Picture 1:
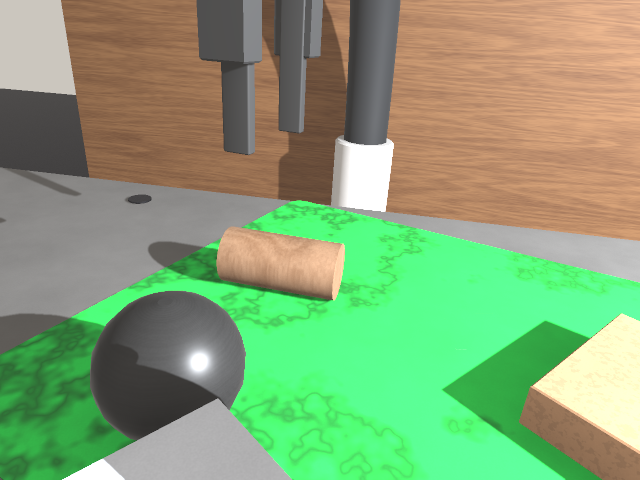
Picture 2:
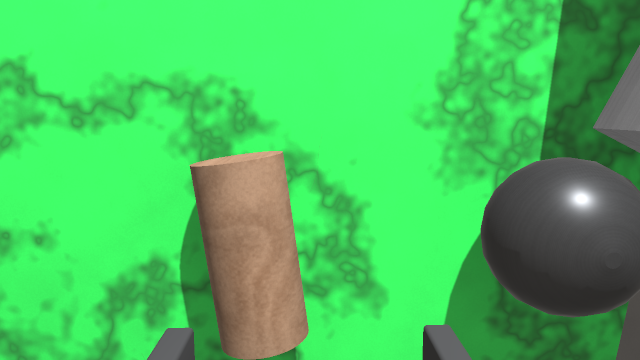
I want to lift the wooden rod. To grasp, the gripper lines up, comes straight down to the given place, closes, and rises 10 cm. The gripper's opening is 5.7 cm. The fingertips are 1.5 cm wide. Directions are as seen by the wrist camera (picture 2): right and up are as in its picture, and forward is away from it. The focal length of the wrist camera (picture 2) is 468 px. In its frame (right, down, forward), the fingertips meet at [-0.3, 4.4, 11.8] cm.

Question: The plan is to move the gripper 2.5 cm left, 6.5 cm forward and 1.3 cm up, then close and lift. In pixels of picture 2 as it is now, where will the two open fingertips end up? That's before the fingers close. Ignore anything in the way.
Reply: [176, 258] and [322, 257]

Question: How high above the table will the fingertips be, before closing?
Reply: 4.5 cm

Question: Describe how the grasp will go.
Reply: The fingers miss it, and close on air.

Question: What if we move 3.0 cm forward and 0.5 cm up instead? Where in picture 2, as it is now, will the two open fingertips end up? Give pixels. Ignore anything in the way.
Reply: [220, 303] and [401, 301]
